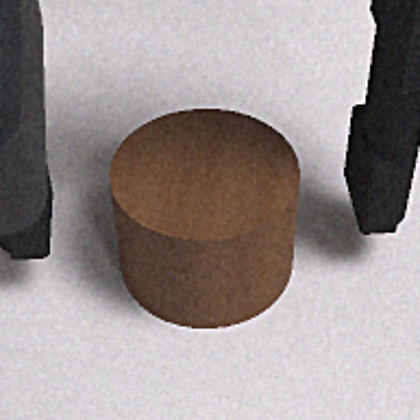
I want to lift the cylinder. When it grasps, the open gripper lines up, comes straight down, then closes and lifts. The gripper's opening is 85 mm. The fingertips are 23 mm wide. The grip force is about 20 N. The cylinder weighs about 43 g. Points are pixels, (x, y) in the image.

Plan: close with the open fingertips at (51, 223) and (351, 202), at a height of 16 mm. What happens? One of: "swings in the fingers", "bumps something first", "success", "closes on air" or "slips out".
success
